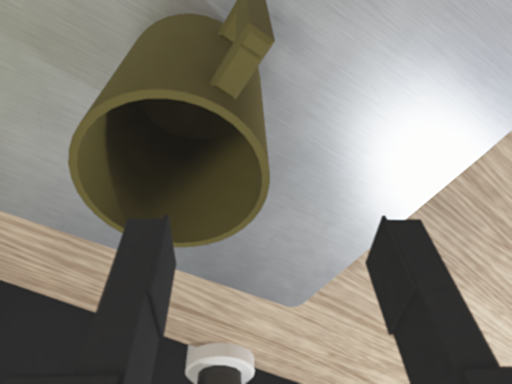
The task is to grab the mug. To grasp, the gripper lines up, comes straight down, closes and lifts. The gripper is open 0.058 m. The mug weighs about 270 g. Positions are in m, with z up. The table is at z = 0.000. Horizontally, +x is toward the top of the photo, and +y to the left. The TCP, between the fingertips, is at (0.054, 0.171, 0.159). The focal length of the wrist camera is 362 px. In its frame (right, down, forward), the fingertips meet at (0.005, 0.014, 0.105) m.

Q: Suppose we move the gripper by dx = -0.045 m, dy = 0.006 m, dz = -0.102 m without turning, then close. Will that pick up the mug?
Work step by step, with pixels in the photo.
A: Open fingertips: (199, 162) and (298, 163)
Their height above the table: 0.057 m
Way in: clear.
The fingers overlap it by 0.047 m from their tips.
Width at the pads: 0.016 m
Once gripped, the pads press on it about 10° from head-on.
Weight: about 270 g
Center of mass: (192, 108), 0.041 m horizontally from the middle of where it's gripped
The pads can hold that.
Answer: Yes
